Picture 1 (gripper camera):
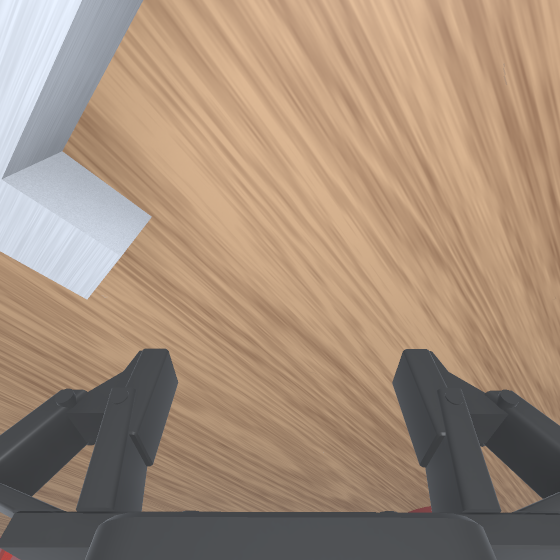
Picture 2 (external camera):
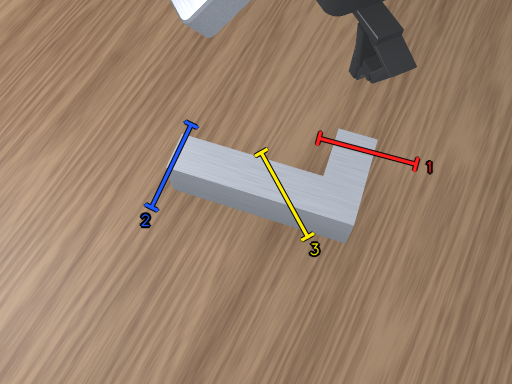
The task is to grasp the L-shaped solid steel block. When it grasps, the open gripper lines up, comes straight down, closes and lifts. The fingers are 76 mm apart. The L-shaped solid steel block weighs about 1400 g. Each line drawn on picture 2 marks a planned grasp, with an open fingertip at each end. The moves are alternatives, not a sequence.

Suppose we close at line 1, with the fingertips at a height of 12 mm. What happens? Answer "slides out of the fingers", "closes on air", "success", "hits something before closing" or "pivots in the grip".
slides out of the fingers

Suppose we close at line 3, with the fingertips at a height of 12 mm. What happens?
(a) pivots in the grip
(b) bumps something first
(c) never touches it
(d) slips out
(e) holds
a
